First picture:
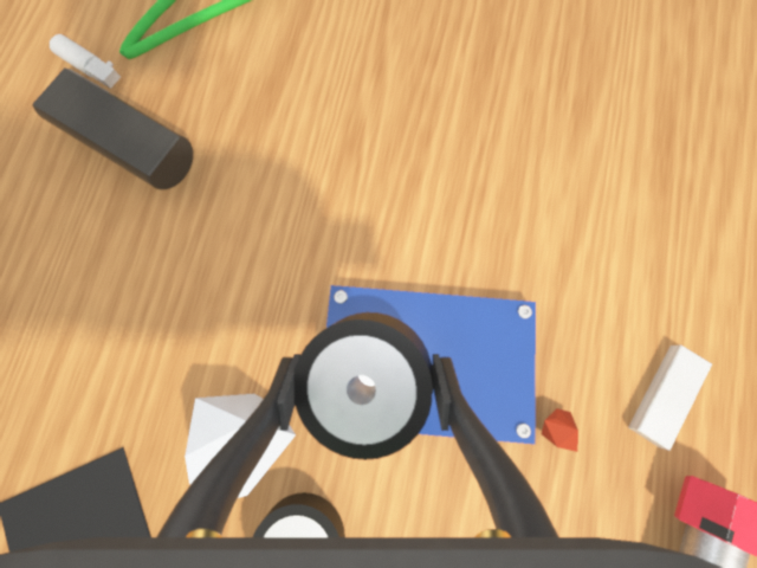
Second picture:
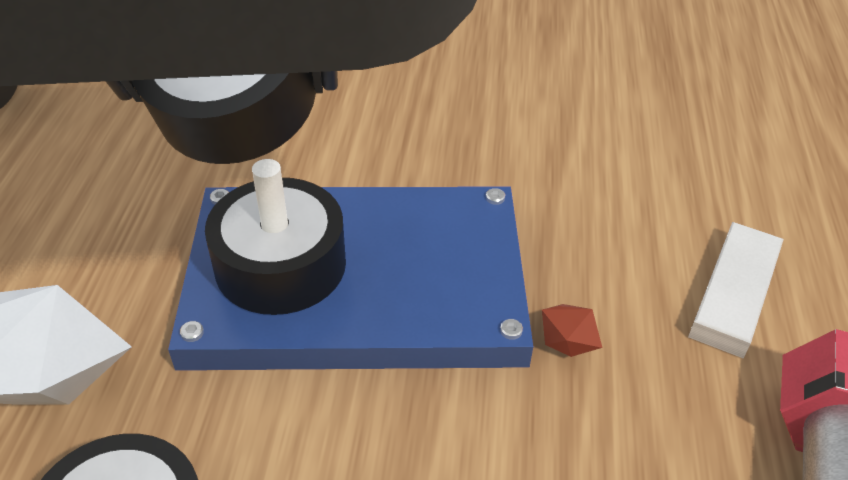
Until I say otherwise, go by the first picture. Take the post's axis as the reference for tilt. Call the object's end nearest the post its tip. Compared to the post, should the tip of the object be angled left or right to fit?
Left.

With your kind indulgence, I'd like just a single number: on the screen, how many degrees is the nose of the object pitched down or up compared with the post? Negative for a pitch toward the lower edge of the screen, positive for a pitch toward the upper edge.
+14°

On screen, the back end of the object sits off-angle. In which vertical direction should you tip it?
Up

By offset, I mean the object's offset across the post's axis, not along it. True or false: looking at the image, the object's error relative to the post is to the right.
False

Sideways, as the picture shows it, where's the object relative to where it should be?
Too far left

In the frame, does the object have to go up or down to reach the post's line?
It has to go up in the frame.

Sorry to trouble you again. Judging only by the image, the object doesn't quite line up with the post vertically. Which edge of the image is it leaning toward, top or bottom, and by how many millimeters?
Bottom, 4.0 mm

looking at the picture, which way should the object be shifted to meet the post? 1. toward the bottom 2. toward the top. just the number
2
